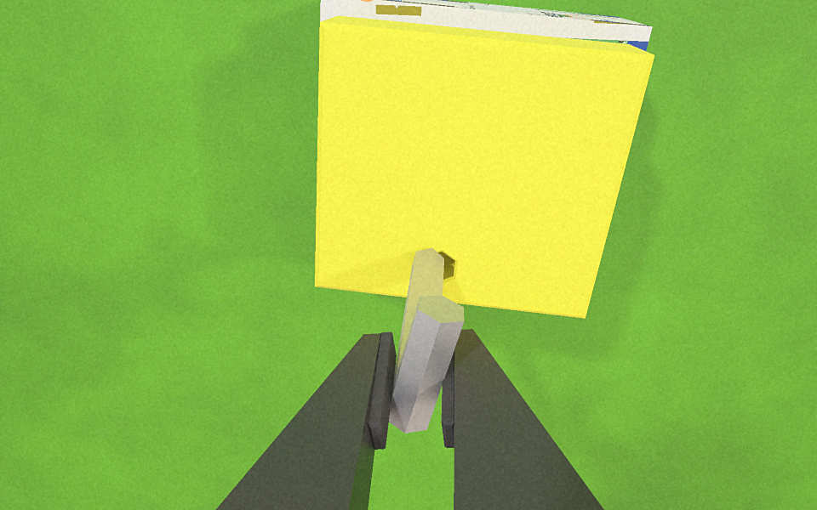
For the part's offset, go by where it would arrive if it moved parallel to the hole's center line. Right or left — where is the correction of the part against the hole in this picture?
Right

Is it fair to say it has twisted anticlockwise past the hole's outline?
No

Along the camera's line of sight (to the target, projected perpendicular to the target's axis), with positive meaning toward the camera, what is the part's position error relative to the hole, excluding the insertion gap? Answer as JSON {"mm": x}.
{"mm": 1.5}
